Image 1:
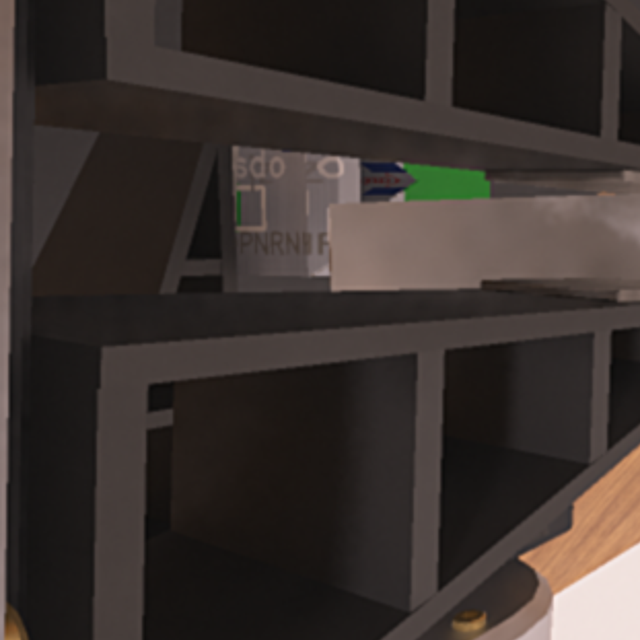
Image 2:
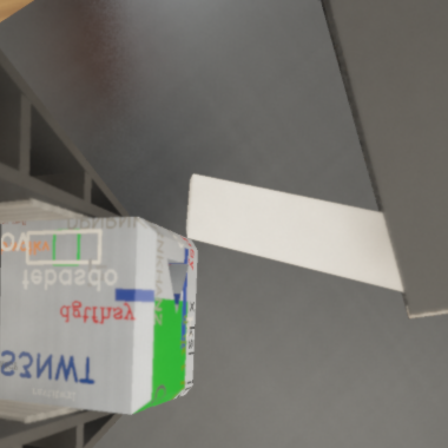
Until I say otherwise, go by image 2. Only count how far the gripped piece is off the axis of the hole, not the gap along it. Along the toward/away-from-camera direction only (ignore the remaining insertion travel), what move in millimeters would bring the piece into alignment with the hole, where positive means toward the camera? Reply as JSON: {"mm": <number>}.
{"mm": -7.4}
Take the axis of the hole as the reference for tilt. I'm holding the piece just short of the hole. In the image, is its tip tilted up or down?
Up
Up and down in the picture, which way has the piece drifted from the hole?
Up
